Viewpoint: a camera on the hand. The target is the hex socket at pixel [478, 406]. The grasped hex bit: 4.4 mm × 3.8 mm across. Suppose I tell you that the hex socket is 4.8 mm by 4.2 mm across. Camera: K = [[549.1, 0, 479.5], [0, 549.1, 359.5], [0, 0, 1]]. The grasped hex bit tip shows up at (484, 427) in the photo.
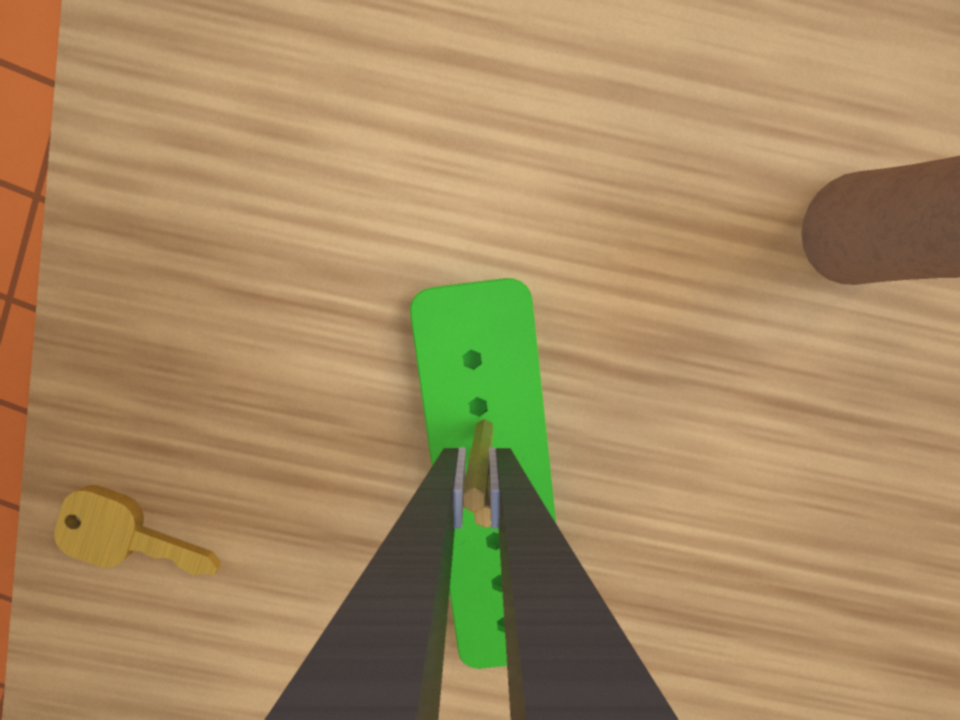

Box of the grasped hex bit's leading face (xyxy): [476, 418, 493, 435]
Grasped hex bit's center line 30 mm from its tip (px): (477, 478)
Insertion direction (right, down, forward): [0.00, -0.16, 0.99]
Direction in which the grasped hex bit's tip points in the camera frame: [0.05, -0.18, 0.98]
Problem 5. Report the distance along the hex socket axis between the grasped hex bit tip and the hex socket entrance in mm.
Hard to tell from nearly end-on: roughly 0 to 10 mm. A look from the side would settle it.
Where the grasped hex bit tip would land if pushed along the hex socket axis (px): (484, 427)
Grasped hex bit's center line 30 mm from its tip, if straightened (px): (486, 474)
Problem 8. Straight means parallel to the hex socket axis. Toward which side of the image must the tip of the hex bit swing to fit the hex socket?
Left
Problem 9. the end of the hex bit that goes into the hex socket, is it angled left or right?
right
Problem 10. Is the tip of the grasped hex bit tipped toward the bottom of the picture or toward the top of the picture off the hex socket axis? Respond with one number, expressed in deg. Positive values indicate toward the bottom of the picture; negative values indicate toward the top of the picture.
-1
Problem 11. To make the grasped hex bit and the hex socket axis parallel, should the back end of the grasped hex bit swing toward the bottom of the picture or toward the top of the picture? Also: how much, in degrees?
Up, 1°
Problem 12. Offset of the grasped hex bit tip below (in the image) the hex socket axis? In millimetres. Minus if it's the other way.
5
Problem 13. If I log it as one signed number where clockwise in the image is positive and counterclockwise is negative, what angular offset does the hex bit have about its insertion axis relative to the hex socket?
7°
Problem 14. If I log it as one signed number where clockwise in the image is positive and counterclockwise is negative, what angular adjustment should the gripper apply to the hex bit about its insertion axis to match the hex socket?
-7°
